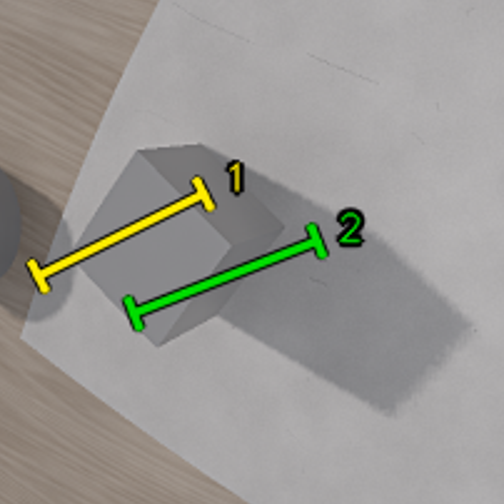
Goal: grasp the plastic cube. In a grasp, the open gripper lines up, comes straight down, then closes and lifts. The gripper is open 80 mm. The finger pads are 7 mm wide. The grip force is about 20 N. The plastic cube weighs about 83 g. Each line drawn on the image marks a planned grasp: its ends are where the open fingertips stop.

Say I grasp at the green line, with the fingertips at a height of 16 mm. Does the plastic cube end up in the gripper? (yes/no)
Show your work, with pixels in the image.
Open fingertips: (133, 313) and (316, 241)
Way in: clear.
The fingers overlap it by 29 mm from their tips.
They meet a corner or a slope.
That's too steep for friction to hold.
Answer: no
